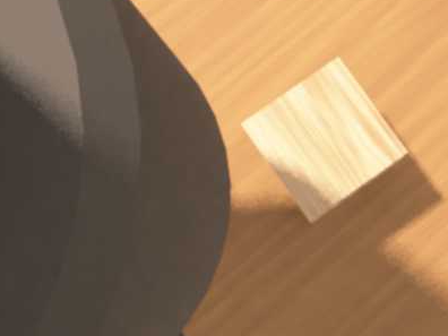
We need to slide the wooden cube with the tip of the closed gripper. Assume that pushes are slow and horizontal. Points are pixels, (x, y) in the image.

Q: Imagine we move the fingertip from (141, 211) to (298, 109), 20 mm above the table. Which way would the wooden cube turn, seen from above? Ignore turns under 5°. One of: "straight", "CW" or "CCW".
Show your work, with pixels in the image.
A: In the image, it goes mostly right.
The center of mass is at (323, 146).
The push's line passes above the center of mass.
Pushing right, above the center of mass, turns it clockwise.
Answer: CW
